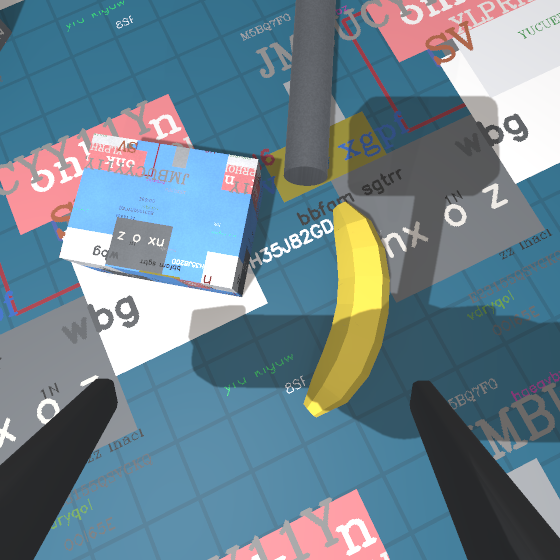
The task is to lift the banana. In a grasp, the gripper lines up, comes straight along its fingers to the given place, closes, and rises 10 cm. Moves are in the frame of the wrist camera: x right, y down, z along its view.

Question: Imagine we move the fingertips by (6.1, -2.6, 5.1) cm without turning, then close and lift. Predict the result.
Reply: It's held firmly, and lifts cleanly.

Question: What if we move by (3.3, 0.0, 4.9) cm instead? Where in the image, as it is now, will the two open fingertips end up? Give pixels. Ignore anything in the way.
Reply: (225, 361) and (441, 363)

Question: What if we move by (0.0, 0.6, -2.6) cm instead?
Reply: (75, 440) and (443, 444)
